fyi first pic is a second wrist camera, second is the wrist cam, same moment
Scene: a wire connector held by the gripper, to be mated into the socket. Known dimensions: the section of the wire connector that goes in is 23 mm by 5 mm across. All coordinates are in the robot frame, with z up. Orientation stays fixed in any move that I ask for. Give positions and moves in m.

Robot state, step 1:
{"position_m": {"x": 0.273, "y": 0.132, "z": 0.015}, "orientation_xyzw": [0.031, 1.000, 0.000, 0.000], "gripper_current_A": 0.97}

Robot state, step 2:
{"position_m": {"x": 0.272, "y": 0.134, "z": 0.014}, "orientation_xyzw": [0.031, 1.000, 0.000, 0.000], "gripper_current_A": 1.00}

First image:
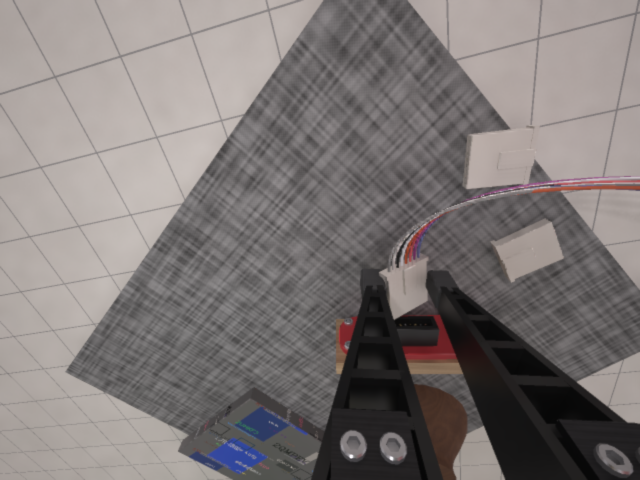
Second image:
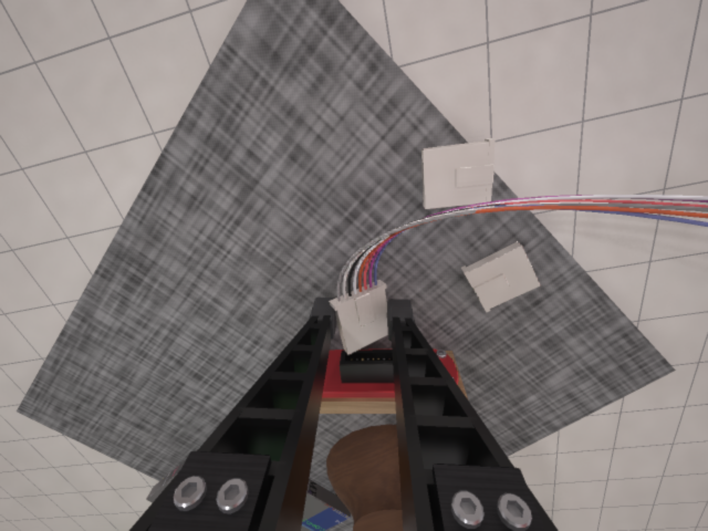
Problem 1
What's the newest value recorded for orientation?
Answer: [0.031, 1.000, 0.000, 0.000]
